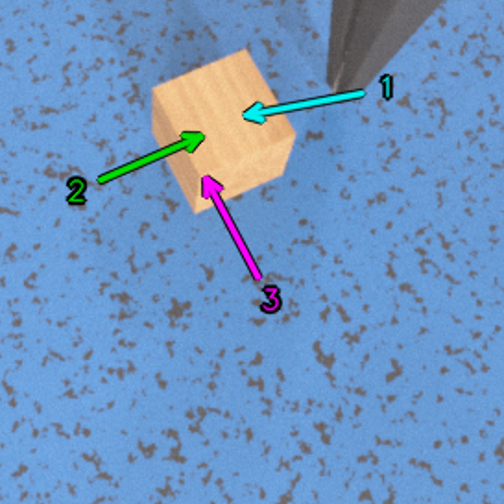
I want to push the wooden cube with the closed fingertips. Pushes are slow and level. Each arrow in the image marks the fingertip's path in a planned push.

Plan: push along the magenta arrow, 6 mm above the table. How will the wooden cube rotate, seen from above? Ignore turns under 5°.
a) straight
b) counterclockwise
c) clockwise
c
